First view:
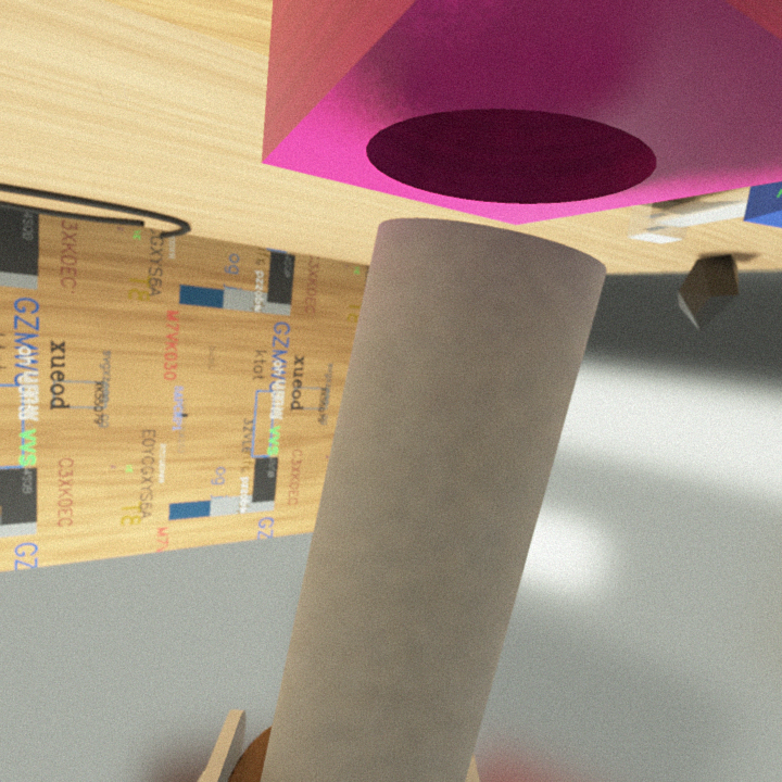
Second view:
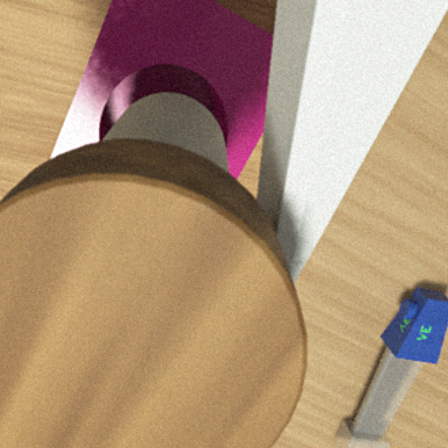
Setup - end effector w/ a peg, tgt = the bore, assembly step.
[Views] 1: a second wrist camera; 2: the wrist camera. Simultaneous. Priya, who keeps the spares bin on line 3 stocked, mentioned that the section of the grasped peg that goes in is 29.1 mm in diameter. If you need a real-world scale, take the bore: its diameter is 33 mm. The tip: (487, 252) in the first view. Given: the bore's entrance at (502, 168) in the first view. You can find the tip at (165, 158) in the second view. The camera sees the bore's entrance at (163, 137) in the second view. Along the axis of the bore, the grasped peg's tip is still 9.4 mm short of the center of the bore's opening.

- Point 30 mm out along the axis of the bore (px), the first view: (467, 411)
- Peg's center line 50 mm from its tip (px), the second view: (150, 219)
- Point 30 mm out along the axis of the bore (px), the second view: (169, 165)
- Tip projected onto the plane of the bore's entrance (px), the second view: (163, 149)
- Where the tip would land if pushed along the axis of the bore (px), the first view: (498, 176)
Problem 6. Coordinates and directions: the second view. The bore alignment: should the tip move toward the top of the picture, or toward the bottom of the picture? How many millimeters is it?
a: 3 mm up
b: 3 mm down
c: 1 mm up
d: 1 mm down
a
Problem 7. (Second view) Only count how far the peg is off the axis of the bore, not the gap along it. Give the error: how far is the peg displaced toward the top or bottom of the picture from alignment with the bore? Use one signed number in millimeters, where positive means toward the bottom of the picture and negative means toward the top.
+3 mm
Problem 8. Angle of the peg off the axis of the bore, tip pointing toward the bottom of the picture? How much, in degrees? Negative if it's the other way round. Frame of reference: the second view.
1
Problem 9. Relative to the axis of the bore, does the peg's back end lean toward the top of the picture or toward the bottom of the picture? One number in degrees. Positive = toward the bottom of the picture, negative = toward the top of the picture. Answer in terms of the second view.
-1
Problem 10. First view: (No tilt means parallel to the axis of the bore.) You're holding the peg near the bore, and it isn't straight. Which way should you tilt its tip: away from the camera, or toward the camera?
toward
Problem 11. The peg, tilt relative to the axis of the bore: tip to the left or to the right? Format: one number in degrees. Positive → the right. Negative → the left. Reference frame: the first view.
6
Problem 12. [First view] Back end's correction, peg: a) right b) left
a
